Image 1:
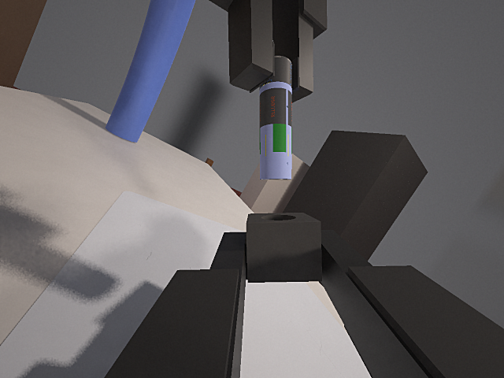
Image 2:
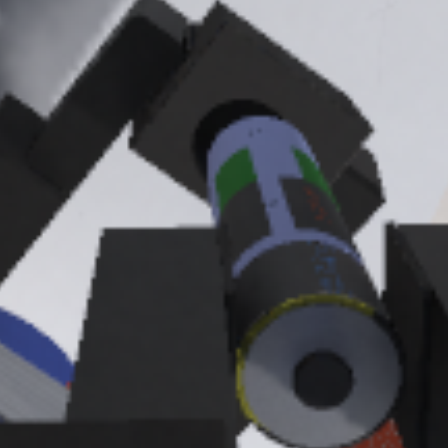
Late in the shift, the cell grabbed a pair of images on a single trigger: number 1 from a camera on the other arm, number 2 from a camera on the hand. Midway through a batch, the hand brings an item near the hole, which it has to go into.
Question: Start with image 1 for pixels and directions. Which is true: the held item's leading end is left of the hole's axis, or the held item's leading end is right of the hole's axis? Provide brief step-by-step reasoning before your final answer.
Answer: Tip at (275, 179), hole at (278, 217)
Gap along the axis ≈ 21.4 mm
Pushed straight in, it lands at (276, 216)
Its miss has a component of 2.0 px left
Scale that way ≈ 1.76 px/mm
Offset = 2.0 / 1.76 = 1.1 mm
Answer: left

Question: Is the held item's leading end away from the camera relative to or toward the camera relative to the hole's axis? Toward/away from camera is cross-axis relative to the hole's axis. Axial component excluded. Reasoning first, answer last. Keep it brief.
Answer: Image 1: tip at (275, 179), hole at (278, 217)
Image 2: tip at (259, 166), hole at (241, 147)
Let g be the gap along the axis, d the offset away from image 1's camera, and s the offset to the right in image 1
s ≈ -1.2 mm
In image 1 it looks 21.6 mm out along the axis: 0.99 g + 0.16 d = 21.6
In image 2 it looks 2.1 mm across the axis (right is positive): 0.86 d + 0.52 s = 2.1
Solving: g = 21.3 mm, d = 3.2 mm
Answer: away

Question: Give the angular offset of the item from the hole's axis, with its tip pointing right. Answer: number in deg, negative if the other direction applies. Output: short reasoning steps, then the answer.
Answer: Tip at (275, 179)
50 mm back along its center line: (275, 92)
If it were straight, that would be at (273, 93)
The difference has a component of 2.0 px right
At about 1.75 px/mm, that's 2.0 / 1.75 = 1.1 mm
Its back end leans asin(1.1 / 50) = 1° that way, so its tip points left
Answer: -1
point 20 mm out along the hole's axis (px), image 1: (277, 181)
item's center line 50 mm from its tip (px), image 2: (301, 307)
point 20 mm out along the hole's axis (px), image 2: (250, 181)
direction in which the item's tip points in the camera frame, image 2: [-0.01, -0.18, 0.98]
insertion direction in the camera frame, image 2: [0.00, -0.15, 0.99]
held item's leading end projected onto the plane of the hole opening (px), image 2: (248, 132)

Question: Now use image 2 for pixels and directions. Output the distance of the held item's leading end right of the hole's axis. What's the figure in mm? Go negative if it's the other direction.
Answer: +2.1

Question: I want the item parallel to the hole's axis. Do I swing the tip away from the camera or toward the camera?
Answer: away
